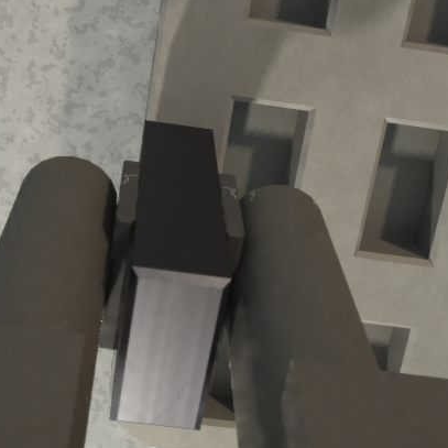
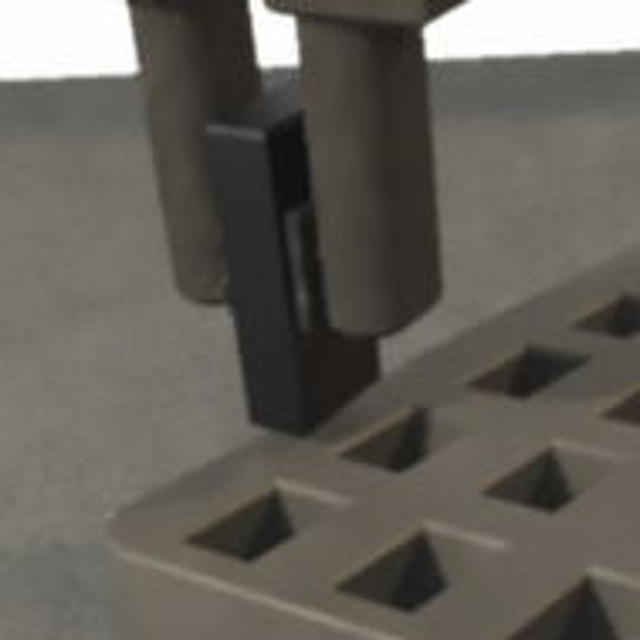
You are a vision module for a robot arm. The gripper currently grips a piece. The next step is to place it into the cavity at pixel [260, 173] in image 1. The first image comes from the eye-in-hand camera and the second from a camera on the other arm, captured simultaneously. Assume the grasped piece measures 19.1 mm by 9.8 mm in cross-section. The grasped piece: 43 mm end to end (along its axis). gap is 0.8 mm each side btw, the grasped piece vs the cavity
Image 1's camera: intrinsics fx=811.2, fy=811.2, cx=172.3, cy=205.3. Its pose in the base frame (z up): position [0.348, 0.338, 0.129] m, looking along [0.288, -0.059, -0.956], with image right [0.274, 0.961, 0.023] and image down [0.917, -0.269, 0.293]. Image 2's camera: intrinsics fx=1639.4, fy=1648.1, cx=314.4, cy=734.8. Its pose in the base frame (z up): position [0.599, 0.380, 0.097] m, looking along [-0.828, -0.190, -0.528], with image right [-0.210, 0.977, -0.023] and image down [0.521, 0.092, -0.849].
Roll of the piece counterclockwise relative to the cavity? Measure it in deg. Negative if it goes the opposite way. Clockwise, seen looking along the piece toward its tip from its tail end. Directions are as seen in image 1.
0
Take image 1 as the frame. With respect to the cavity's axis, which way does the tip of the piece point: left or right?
right
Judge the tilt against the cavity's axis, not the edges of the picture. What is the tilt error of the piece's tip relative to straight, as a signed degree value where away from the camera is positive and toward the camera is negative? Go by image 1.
-8°
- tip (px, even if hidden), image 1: (169, 183)
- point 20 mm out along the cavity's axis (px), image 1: (279, 213)
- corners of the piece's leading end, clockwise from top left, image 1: (149, 123), (206, 131), (187, 238), (134, 231)
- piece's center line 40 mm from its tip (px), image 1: (167, 342)
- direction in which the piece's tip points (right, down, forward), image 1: [0.00, -0.44, 0.90]
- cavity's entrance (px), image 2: (406, 437)
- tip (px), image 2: (317, 404)
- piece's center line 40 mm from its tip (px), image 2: (281, 123)
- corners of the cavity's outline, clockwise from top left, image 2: (330, 452), (413, 407), (479, 422), (398, 470)
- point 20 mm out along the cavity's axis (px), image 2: (407, 296)
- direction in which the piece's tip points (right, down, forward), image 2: [0.12, 0.77, 0.63]
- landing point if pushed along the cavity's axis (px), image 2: (317, 423)
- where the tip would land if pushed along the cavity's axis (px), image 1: (168, 178)
